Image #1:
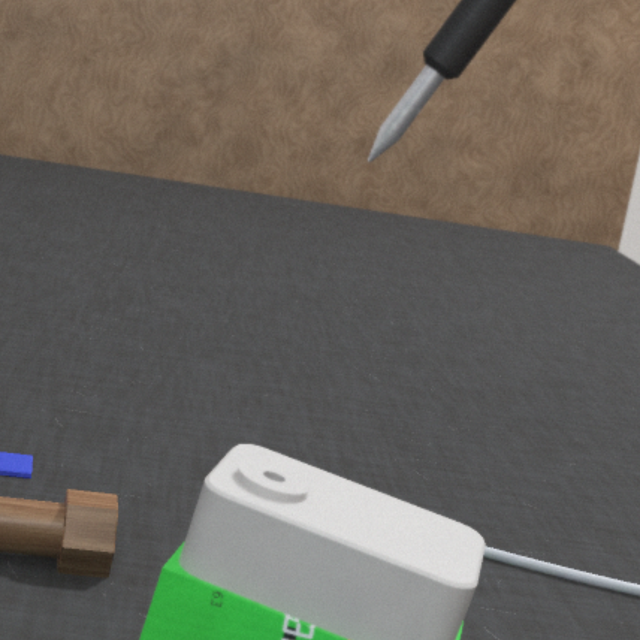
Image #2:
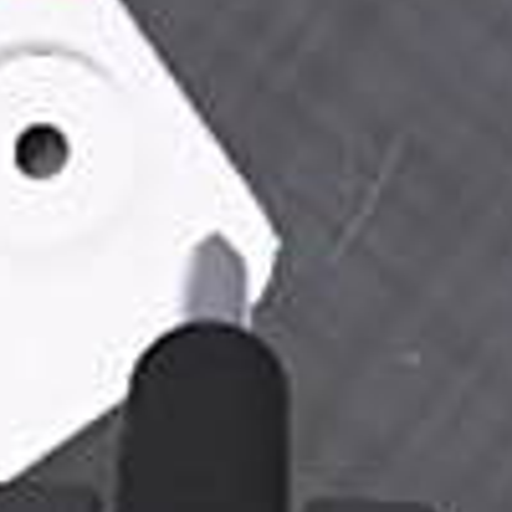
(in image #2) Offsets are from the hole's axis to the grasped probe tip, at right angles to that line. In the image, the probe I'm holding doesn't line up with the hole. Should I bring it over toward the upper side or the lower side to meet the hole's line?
lower
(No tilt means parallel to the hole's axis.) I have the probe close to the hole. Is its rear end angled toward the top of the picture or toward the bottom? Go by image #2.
Bottom
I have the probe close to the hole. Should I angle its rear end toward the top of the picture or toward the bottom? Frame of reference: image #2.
Top
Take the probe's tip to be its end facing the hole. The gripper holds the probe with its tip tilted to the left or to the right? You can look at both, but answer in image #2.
The tip is tilted to the right.
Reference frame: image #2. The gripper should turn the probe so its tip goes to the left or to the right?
So the tip goes to the left.
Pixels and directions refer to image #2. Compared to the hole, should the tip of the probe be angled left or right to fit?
Left.
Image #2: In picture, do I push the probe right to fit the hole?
No
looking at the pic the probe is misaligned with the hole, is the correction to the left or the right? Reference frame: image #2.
to the left
